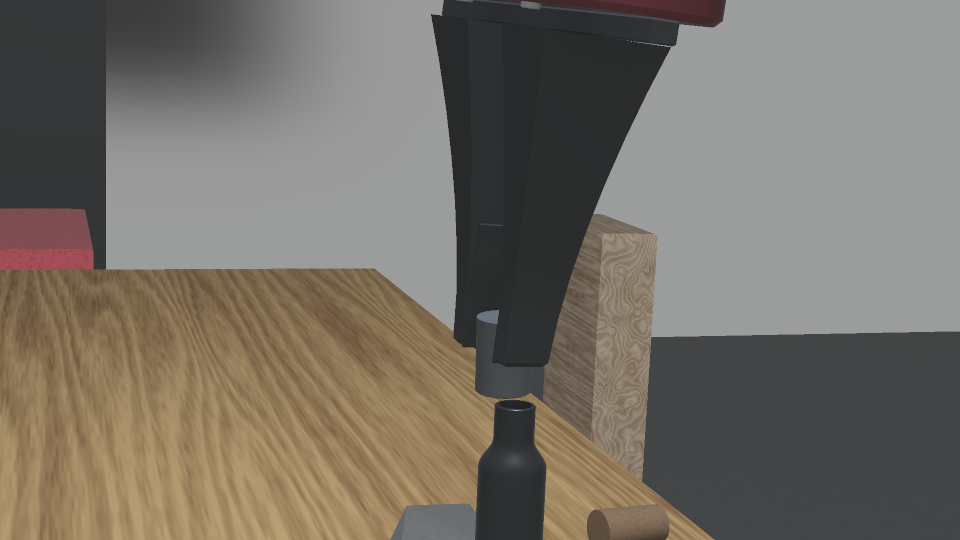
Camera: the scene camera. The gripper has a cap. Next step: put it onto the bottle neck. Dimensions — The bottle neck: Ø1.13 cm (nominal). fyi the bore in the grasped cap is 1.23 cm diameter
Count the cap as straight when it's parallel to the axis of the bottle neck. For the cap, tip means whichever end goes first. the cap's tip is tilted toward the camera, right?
no

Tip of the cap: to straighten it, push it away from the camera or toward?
Toward

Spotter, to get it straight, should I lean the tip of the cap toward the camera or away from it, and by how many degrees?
Toward the camera, 3°

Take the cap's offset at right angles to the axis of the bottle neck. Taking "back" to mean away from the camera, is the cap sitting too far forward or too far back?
too far back

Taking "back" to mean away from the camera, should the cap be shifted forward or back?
forward

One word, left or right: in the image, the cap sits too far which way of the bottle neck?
left

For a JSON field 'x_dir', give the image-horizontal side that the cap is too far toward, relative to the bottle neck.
left
